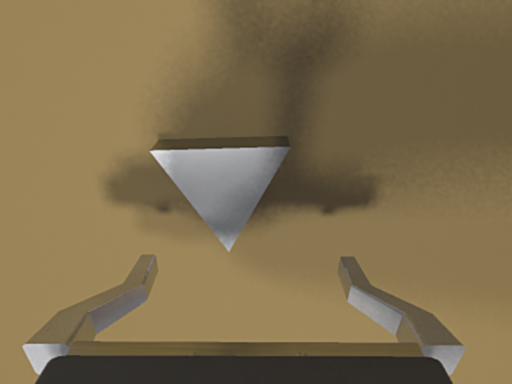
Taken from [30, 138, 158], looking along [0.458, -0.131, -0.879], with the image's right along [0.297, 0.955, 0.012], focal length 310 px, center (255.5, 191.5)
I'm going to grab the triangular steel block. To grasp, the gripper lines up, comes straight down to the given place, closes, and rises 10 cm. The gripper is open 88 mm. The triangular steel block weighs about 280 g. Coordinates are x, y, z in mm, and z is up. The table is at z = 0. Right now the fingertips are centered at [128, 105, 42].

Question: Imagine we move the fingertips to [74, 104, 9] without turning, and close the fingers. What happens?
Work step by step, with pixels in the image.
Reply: Open fingertips: [125, 140] and [301, 143]
Their height above the table: 9 mm
Way in: clear.
The fingers overlap it by 8 mm from their tips.
Width at the pads: 66 mm
Once gripped, the pads press on it head-on.
Weight: about 280 g
Center of mass: [224, 180], 20 mm horizontally from the middle of where it's gripped
The pads can hold that.
Answer: It's held firmly, and lifts cleanly.
